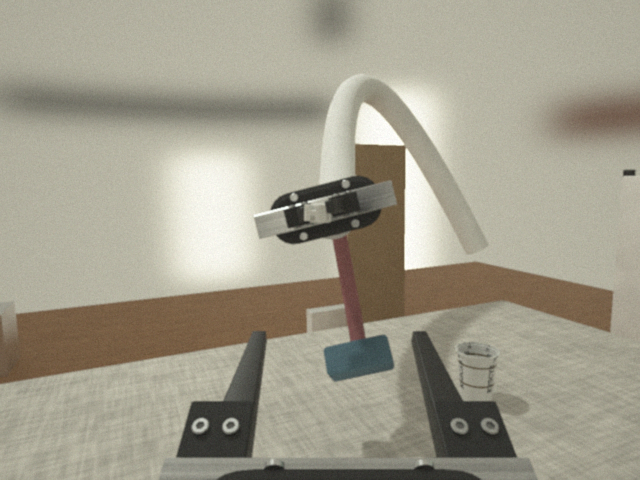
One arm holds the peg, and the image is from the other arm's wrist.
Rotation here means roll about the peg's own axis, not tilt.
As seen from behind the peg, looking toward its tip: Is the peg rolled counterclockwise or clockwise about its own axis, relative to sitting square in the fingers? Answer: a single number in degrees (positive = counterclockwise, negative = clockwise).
14

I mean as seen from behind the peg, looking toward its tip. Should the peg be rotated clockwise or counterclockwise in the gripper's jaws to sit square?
clockwise

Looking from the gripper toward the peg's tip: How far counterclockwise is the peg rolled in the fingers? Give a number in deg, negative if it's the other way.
14
